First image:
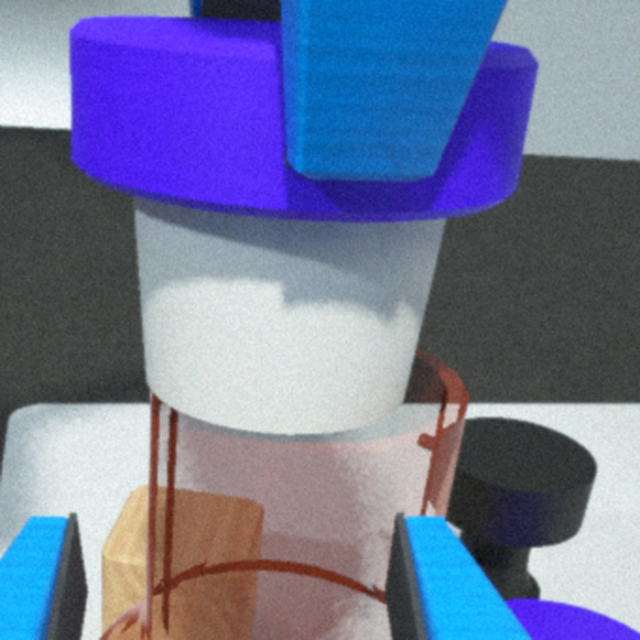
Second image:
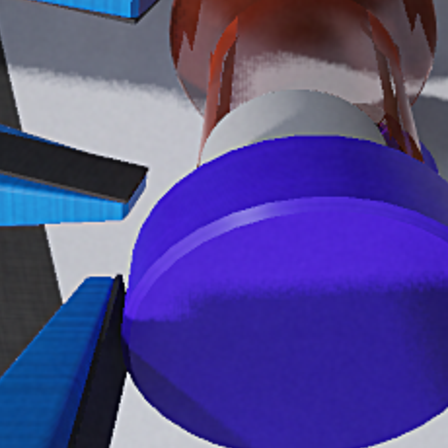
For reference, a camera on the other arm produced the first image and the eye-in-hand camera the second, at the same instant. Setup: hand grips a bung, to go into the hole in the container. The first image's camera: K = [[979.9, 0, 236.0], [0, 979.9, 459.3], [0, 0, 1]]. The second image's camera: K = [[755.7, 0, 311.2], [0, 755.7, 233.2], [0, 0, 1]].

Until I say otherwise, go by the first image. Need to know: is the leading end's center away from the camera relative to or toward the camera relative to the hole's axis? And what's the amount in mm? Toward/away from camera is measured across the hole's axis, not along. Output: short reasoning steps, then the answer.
The first image: leading end at x=275, y=379, hole at x=309, y=376
The second image: leading end at x=295, y=173, hole at x=311, y=193
Let g be the gap along the axis, d the offset away from the first image's camera, and s the offset to the right in the first image
s ≈ -3.8 mm
In the first image it looks -0.7 mm out along the axis: 0.91 g + 0.41 d + 0.01 s = -0.7
In the second image it looks -2.3 mm across the axis (right is positive): 0.95 d - 0.31 s = -2.3
Solving: g = 0.9 mm, d = -3.7 mm
Final answer: toward, 3.7 mm

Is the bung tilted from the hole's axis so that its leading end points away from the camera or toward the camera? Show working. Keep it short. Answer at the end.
Leading end at x=275, y=379
20 mm back along its center line: x=290, y=197
If it were straight, that would be at x=292, y=199
The difference has a component of 2.4 px away from the camera
At about 2.5 px/mm, that's 2.4 / 2.5 = 1.0 mm
Its tail end leans asin(1.0 / 20) = 3° that way, so its leading end points toward the camera
Final answer: toward
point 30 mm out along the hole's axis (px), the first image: x=340, y=102
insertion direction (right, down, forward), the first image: [-0.07, 0.87, 0.49]
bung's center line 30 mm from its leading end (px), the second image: x=311, y=318
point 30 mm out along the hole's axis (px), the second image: x=318, y=339
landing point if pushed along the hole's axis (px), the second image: x=294, y=169
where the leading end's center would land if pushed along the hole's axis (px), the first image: x=274, y=386
